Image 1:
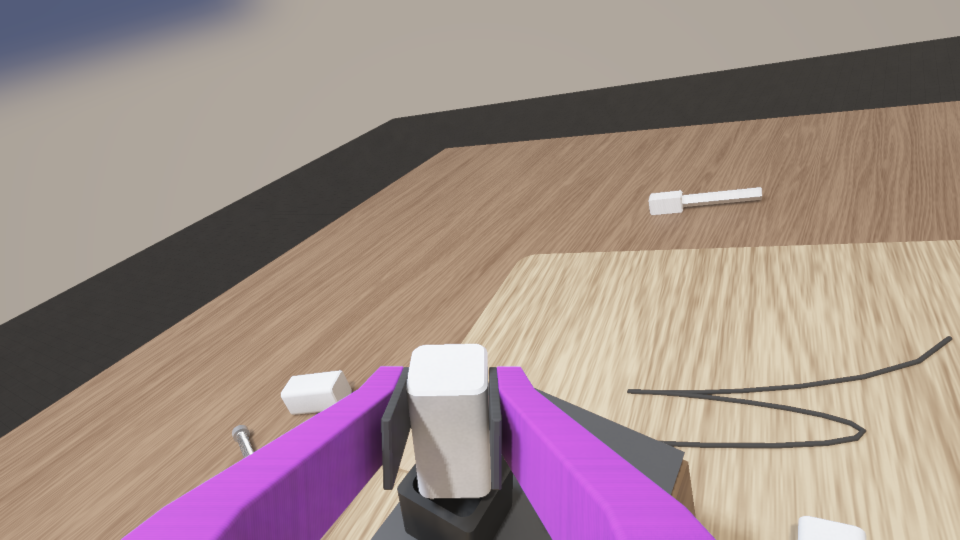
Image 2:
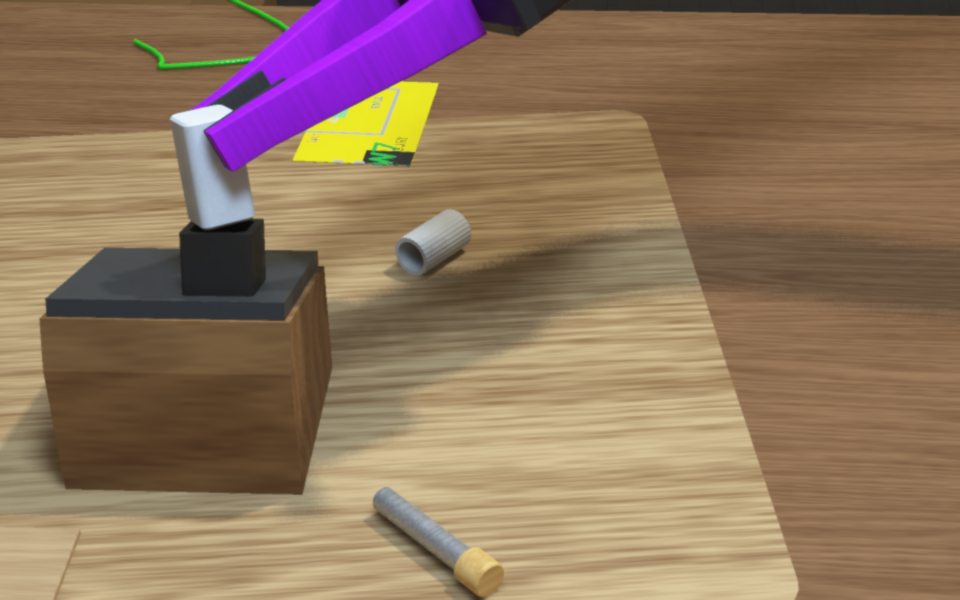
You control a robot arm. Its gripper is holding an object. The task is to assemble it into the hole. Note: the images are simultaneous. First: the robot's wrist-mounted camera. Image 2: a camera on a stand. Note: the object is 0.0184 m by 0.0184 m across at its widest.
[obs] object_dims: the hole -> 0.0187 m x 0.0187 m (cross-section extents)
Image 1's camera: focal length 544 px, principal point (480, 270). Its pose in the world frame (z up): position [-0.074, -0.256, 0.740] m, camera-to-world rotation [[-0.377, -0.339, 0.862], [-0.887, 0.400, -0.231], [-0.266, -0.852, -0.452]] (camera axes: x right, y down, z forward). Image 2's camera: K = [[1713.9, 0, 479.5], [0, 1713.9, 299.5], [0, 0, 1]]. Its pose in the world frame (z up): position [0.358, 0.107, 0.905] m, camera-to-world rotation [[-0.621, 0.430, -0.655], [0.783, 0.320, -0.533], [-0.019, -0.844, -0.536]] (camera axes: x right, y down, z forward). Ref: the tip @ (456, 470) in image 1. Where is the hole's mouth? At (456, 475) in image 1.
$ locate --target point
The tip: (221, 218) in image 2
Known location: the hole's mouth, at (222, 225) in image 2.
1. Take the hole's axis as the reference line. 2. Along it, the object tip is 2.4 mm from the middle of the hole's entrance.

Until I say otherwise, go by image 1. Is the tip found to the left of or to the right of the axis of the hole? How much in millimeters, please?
0.1 mm right

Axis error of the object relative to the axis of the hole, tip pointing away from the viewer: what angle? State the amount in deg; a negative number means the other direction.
-8.2

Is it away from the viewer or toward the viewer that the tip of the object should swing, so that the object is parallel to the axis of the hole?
away

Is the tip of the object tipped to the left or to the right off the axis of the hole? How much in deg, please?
0.2 degrees right

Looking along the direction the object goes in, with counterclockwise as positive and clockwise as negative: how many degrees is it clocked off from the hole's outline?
30.7°
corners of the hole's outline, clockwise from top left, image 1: (446, 435), (503, 464), (467, 521), (407, 487)
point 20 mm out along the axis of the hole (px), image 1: (452, 429)
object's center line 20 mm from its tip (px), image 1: (451, 413)
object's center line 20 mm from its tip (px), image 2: (211, 159)
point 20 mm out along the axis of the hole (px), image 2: (219, 165)
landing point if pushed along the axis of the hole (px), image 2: (222, 225)
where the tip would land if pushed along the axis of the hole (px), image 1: (456, 475)

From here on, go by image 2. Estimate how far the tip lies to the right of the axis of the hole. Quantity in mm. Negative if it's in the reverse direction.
0.0

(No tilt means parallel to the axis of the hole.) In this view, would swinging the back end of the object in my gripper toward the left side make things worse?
Yes
